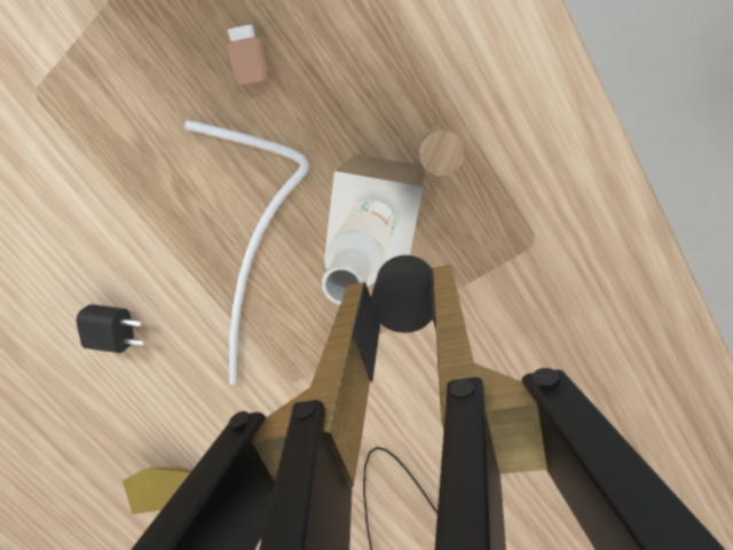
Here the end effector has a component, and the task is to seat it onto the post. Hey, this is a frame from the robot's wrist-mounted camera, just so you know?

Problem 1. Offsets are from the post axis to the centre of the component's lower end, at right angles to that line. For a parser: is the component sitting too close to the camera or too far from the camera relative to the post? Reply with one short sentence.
It is too close to the camera.
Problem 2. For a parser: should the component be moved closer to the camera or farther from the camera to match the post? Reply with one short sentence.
It should be moved farther from the camera.
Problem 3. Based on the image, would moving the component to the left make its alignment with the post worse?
No
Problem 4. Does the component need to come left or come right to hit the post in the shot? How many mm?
Left, 21.7 mm
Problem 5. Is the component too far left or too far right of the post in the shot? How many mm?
Right, 21.7 mm
